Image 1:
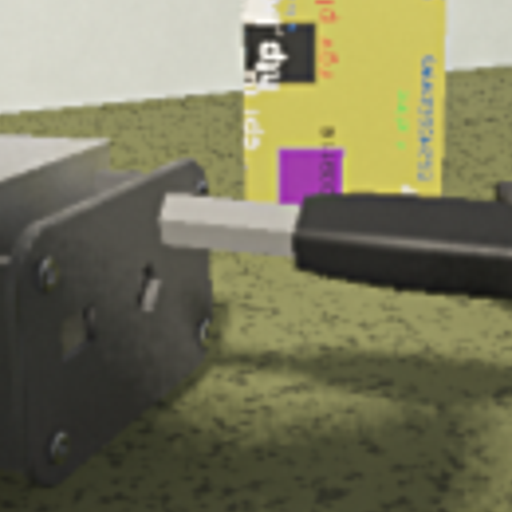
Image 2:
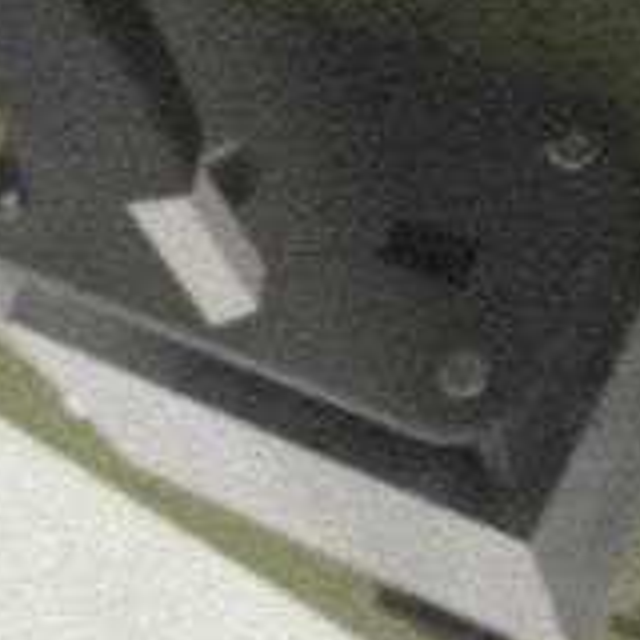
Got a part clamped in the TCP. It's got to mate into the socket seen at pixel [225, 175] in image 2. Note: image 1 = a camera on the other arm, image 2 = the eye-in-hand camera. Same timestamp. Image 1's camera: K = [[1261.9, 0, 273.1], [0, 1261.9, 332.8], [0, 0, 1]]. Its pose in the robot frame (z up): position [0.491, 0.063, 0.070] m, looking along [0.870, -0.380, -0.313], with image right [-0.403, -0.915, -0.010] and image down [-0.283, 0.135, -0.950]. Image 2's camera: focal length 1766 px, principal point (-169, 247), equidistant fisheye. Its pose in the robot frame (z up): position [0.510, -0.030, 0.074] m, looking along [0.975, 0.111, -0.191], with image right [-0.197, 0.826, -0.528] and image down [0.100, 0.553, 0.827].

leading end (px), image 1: (166, 219)
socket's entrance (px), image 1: (147, 287)
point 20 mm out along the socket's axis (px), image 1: (286, 300)
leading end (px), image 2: (231, 292)
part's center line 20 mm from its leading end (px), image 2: (129, 141)
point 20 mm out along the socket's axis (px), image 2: (149, 46)
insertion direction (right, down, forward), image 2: [0.47, 0.47, 0.74]
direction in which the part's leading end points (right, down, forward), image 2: [0.52, 0.55, 0.66]
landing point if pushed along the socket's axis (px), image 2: (258, 335)
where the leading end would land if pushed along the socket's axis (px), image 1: (109, 215)
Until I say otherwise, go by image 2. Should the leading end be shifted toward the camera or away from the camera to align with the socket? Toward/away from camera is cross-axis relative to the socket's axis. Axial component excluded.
away
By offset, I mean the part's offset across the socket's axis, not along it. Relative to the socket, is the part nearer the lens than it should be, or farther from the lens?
Nearer
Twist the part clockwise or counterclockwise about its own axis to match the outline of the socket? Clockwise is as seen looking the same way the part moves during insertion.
clockwise
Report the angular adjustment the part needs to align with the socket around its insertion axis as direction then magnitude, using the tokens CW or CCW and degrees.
CW 23
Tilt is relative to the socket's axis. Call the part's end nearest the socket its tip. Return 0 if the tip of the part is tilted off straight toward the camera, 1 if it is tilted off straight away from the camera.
0
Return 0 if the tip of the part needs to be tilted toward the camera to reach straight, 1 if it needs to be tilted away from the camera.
1
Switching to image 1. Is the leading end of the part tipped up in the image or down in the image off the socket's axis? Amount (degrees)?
up, 1°
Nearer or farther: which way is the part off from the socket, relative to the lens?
Nearer
